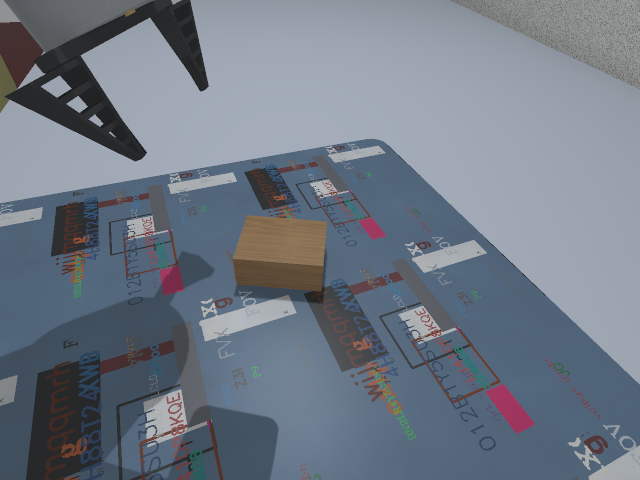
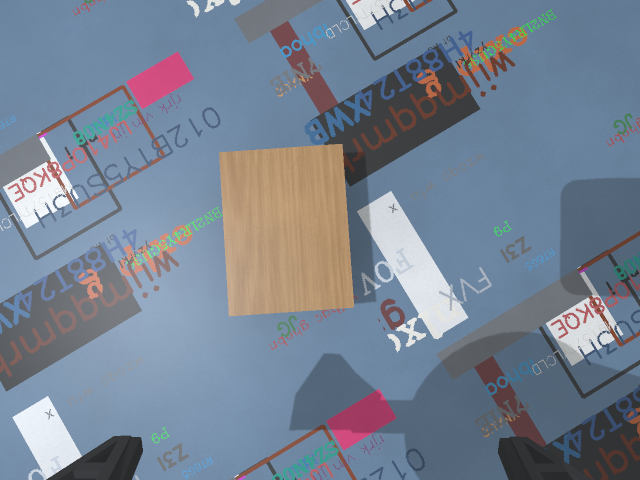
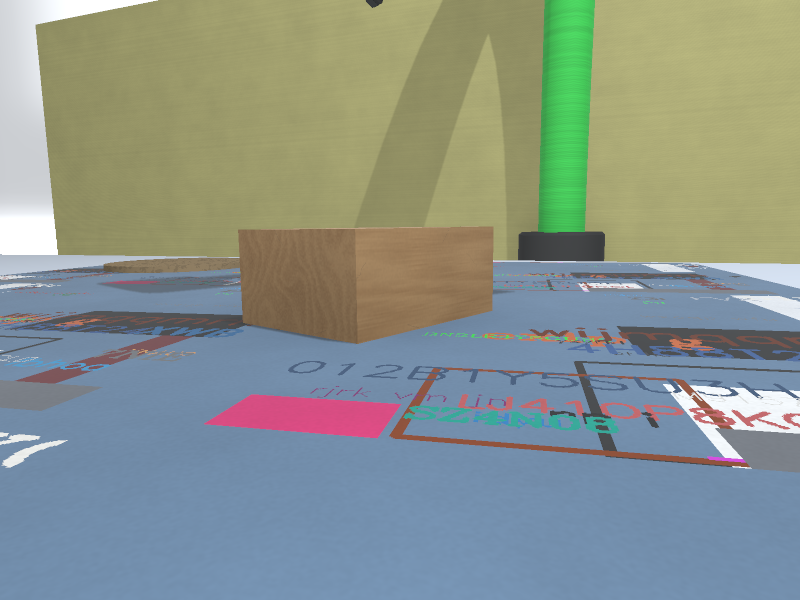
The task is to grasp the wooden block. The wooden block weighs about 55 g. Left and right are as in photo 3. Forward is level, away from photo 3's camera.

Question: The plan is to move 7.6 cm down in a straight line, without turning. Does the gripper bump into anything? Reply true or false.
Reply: false
